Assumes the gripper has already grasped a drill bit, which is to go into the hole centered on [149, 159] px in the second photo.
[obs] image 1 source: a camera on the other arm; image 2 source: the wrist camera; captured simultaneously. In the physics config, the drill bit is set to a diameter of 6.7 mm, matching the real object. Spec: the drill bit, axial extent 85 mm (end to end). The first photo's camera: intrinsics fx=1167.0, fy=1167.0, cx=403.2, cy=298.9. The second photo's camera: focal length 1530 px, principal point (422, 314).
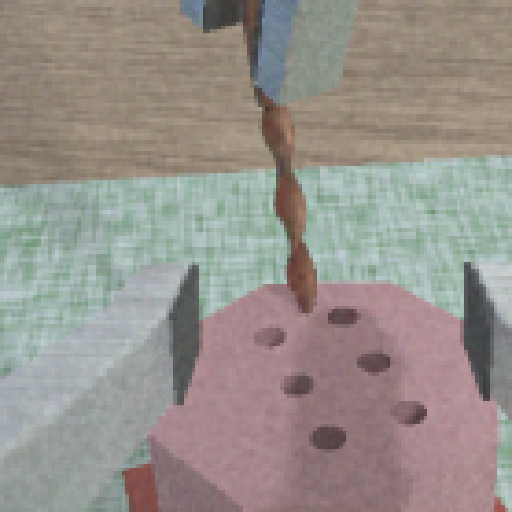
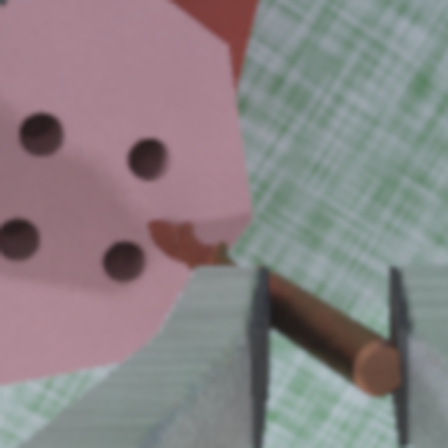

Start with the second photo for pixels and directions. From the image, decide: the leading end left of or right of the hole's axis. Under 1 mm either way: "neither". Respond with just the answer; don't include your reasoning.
right
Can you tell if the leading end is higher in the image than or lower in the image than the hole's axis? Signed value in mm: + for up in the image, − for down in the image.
-11.4
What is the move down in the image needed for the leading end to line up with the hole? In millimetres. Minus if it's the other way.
-11.4
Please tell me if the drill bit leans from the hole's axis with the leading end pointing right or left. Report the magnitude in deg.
left, 7.8 degrees
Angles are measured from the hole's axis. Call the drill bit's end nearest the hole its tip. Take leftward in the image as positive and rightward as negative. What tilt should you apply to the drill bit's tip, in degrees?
-7.8°
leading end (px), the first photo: (306, 306)
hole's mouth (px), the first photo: (269, 337)
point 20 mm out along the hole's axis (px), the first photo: (262, 259)
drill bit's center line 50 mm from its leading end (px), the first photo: (270, 88)
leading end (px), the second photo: (166, 230)
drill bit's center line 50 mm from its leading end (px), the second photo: (274, 300)
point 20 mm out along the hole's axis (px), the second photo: (168, 181)
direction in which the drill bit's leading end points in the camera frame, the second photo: [-0.43, -0.23, 0.87]
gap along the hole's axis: 1.3 mm
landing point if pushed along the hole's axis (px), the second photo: (165, 229)
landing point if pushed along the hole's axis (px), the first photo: (306, 311)
